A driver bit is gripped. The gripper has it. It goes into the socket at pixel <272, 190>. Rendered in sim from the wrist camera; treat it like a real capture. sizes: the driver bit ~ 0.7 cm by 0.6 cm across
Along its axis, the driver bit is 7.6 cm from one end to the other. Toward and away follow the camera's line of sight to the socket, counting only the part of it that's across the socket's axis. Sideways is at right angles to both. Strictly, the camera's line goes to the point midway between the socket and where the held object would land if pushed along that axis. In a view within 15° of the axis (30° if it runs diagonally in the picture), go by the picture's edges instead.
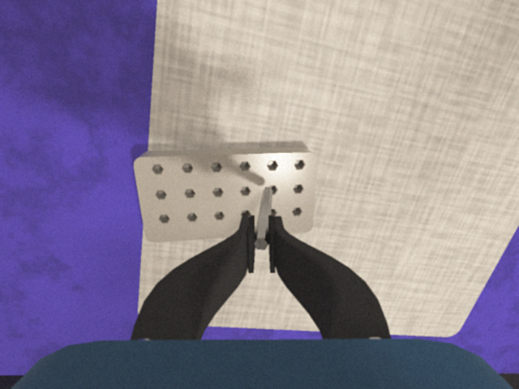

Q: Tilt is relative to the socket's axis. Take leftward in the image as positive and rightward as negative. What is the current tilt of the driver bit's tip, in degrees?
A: -10°
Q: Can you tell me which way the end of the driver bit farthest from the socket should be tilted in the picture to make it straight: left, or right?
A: Right
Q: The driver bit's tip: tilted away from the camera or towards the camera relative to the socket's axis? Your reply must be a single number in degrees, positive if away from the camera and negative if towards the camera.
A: +7
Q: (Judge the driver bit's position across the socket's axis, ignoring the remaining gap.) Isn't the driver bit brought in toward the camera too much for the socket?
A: Yes
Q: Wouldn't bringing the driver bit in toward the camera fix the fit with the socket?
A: No
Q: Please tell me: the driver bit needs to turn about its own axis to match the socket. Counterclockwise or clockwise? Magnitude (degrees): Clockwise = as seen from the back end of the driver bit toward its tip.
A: Hard to tell from this view: probably between 6° clockwise and 22° counterclockwise. I'd look again from closer, or from another side.
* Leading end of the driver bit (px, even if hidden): (267, 190)
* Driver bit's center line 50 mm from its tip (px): (264, 219)
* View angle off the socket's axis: 22°
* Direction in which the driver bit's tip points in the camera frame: [0.07, -0.32, 0.94]
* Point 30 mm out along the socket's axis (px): (280, 205)
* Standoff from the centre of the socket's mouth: 13 mm
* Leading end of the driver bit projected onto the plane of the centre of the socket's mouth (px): (265, 185)
